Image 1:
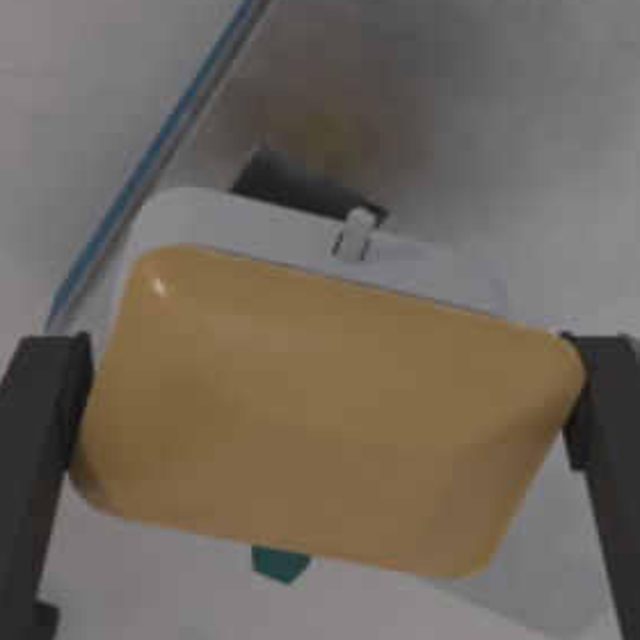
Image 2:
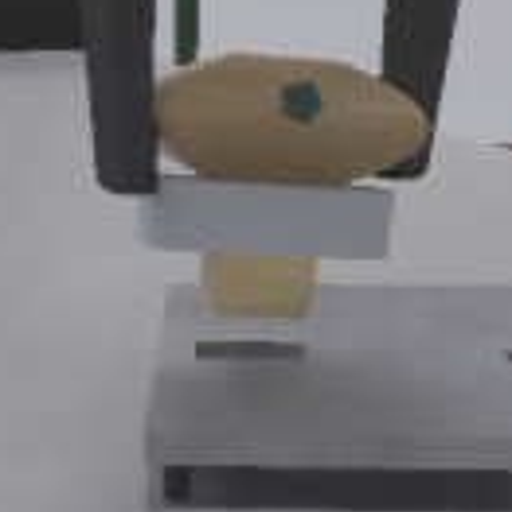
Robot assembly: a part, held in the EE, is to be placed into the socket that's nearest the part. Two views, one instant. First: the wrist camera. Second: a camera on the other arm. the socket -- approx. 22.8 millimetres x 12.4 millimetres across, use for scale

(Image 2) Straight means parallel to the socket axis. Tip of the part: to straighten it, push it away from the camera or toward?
Away
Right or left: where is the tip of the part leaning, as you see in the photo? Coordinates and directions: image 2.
left
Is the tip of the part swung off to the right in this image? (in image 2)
No.
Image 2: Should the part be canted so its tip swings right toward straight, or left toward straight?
Right
